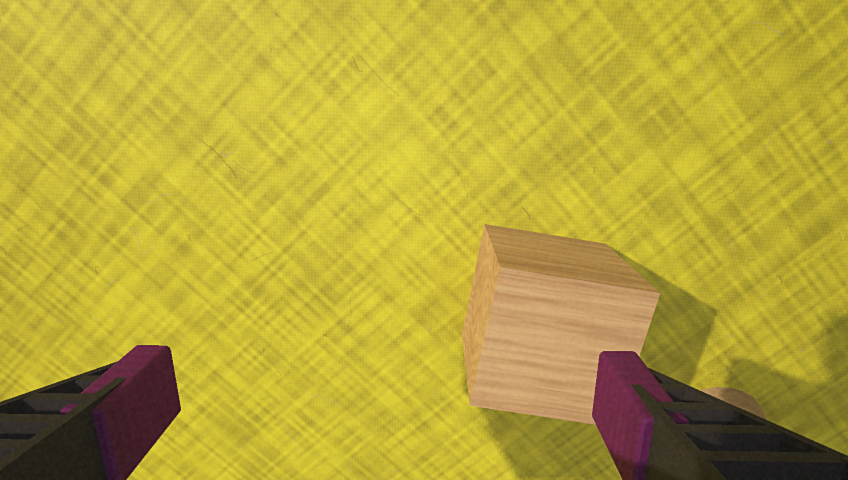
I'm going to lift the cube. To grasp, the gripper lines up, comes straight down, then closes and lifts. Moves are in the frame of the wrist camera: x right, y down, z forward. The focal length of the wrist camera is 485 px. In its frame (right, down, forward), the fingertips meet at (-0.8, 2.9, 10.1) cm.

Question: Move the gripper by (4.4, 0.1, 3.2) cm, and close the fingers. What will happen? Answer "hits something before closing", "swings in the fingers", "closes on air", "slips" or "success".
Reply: closes on air

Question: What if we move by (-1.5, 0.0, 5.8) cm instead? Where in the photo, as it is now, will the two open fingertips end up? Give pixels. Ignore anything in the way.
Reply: (219, 328) and (484, 331)

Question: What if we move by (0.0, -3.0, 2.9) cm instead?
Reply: (232, 237) and (556, 240)

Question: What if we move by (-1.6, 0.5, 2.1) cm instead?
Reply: (156, 374) and (501, 379)
